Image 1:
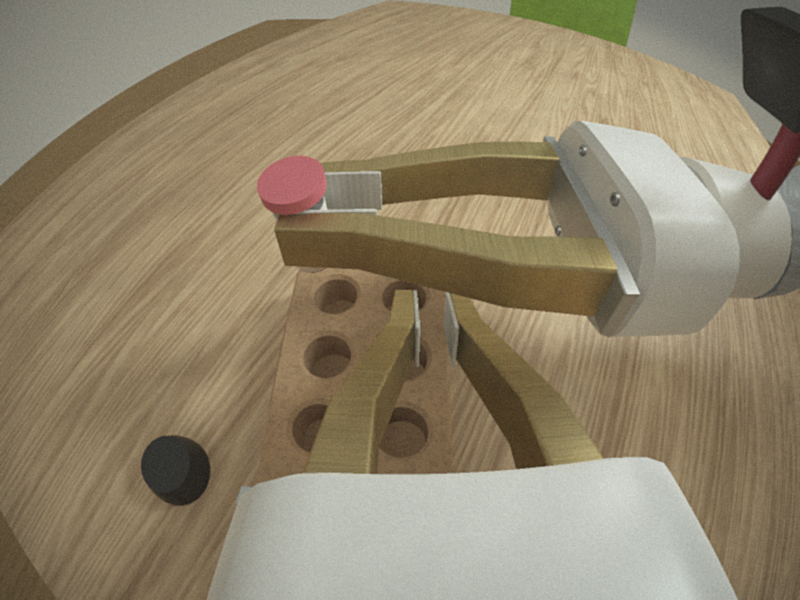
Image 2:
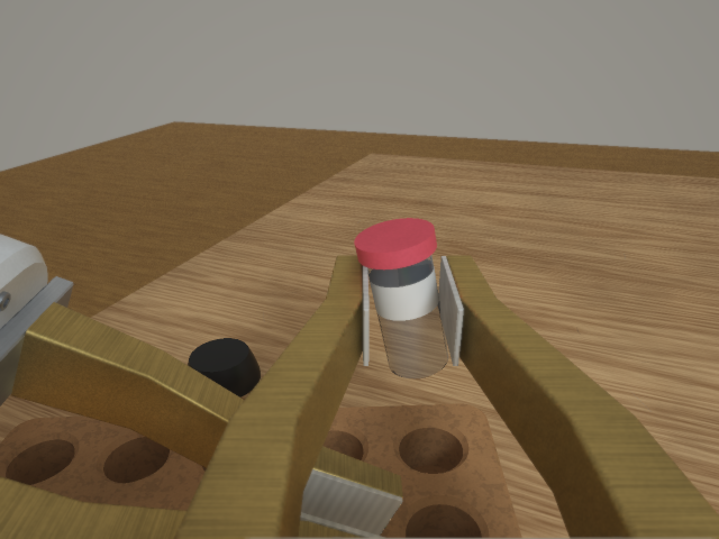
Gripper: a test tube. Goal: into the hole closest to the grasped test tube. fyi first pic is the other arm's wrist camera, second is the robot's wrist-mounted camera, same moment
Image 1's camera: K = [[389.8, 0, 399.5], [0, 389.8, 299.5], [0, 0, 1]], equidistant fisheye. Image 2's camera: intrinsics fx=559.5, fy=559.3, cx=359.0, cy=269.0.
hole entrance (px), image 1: [335, 293]
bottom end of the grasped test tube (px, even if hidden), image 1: [314, 254]
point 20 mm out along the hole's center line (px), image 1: [329, 268]
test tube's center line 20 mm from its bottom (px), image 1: [305, 227]
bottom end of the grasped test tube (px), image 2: [418, 361]
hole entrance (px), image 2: [430, 445]
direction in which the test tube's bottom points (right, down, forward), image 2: [0.20, 0.88, 0.43]
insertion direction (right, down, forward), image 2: [0.05, 0.90, 0.44]
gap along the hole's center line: 3.4 cm
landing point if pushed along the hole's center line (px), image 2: [419, 436]
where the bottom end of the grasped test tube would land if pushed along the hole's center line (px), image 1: [325, 299]
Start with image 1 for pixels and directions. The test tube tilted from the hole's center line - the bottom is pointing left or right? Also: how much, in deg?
right, 3°
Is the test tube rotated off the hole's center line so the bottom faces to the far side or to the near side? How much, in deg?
far side, 9°
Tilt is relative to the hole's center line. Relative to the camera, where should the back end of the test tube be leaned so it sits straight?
Away from the camera
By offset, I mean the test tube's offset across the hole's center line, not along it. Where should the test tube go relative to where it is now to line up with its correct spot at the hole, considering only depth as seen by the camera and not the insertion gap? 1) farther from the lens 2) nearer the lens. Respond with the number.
1
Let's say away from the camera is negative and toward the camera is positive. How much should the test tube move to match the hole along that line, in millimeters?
-2 mm
